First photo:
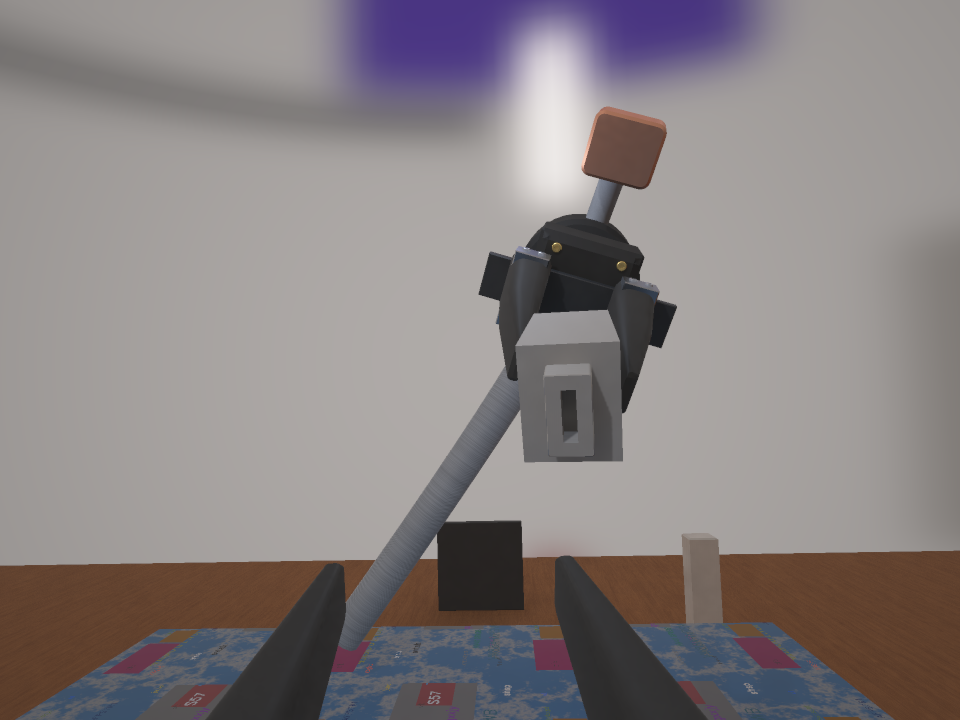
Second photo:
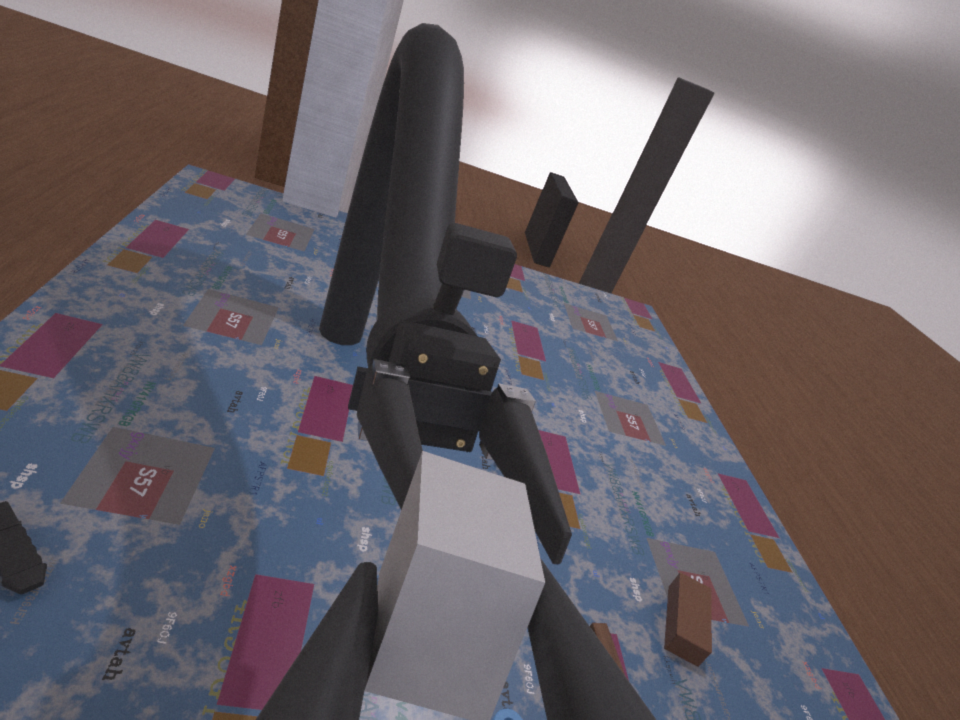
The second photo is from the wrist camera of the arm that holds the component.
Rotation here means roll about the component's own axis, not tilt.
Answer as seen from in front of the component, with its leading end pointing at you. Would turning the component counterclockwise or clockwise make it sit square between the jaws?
clockwise

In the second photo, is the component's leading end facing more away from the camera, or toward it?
away

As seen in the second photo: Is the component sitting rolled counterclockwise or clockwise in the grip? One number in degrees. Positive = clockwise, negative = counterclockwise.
20

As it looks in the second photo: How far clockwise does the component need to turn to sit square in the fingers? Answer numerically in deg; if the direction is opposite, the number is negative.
-20

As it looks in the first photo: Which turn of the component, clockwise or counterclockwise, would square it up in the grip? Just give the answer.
clockwise
